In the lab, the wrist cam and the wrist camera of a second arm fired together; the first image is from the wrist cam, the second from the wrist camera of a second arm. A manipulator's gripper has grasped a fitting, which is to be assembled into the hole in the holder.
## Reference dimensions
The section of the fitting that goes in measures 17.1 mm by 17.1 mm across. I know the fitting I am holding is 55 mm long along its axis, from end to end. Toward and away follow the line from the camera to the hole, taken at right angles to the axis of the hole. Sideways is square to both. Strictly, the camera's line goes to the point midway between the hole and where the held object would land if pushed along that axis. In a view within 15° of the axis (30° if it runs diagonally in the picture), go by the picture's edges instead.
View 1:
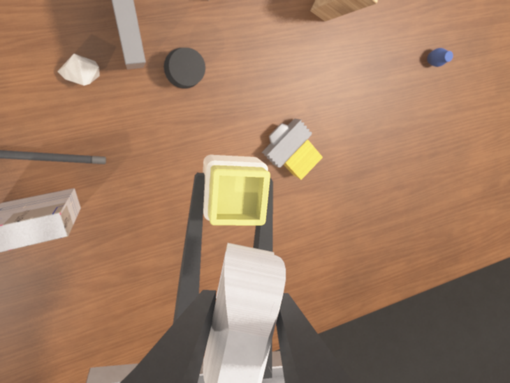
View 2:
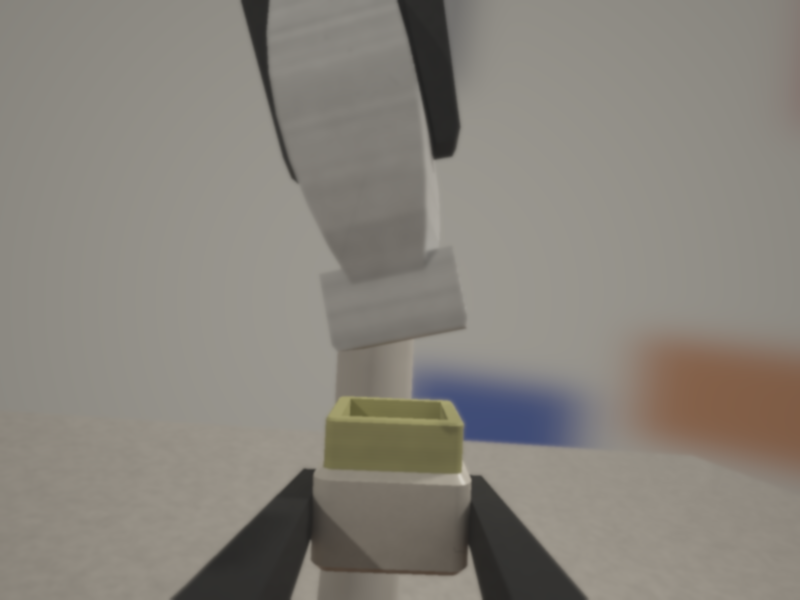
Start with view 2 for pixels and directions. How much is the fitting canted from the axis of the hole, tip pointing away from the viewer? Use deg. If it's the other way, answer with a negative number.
-5
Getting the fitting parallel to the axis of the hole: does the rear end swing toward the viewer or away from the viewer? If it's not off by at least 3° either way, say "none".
Toward
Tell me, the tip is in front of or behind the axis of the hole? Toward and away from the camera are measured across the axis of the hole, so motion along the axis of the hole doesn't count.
In front
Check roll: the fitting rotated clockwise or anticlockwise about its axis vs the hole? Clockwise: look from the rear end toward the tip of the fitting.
Clockwise
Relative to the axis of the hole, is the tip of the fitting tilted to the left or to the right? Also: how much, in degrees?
13° right
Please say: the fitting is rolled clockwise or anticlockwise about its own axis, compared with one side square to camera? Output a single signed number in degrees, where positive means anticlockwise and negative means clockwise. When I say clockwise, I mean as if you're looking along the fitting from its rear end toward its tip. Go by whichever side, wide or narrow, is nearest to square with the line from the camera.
-7
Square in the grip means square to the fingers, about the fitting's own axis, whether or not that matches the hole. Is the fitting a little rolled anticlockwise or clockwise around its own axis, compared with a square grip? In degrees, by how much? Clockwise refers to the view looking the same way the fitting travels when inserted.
9° clockwise
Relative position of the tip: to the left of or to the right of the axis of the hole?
Right
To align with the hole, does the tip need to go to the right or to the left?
Left
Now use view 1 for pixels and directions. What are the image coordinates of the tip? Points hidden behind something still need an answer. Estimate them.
[246, 268]
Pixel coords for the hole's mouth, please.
[240, 198]
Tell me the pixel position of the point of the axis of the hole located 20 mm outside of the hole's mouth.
[251, 215]
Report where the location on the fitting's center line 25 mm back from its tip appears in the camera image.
[244, 301]
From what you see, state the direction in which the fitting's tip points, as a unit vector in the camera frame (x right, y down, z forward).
[-0.01, -0.18, 0.98]
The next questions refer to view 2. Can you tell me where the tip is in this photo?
[408, 338]
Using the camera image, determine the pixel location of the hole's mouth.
[395, 408]
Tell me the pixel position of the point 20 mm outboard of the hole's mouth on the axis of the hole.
[399, 296]
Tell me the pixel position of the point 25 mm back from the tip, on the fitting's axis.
[374, 166]
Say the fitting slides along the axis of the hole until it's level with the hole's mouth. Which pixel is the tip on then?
[404, 438]
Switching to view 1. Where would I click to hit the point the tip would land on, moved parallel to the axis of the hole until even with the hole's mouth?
[239, 252]
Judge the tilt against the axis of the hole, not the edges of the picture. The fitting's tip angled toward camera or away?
away
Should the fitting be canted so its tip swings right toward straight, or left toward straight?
Left
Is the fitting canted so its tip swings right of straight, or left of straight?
Right
